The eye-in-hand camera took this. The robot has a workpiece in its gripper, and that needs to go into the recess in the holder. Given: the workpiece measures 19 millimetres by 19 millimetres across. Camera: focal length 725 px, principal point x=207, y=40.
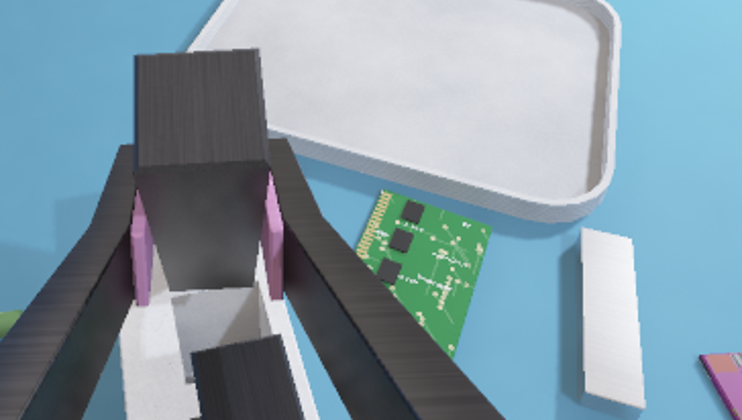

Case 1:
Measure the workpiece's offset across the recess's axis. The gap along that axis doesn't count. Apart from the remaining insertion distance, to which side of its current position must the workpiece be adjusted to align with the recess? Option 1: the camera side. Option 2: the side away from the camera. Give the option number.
1
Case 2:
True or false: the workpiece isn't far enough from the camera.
False
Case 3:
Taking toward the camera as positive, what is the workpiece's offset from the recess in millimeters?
-3.3 mm
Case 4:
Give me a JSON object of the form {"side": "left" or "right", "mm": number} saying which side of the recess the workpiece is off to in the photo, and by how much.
{"side": "left", "mm": 1.1}
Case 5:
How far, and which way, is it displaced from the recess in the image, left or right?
1.1 mm left
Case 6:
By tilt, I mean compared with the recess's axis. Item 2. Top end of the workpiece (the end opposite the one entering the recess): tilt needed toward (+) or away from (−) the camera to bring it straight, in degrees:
-21°
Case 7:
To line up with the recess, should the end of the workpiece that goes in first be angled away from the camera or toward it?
toward
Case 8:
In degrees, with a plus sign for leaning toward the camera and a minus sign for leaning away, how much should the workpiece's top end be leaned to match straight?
-21°
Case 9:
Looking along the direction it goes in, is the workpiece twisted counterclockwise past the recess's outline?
No.
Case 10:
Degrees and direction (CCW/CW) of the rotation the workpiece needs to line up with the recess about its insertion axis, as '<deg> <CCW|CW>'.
9 CCW
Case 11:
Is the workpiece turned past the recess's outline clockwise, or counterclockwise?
clockwise
